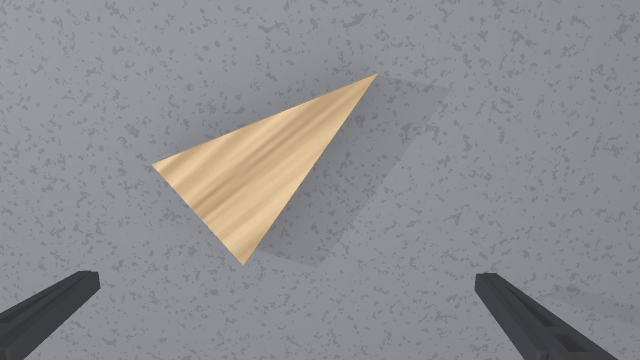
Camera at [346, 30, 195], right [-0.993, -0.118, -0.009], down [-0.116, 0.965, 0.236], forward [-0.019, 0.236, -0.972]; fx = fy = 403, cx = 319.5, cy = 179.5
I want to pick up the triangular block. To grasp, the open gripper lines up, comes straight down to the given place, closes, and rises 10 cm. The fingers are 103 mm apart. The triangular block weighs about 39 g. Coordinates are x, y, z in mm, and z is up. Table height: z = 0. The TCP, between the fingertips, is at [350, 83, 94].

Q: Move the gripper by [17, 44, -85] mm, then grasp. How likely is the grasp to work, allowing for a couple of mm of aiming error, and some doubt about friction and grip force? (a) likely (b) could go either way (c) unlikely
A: c

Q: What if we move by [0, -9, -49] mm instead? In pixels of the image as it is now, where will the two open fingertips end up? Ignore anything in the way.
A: [168, 199] and [432, 200]

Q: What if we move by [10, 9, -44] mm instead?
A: [136, 242] and [402, 243]

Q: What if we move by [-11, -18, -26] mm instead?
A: [175, 196] and [489, 197]
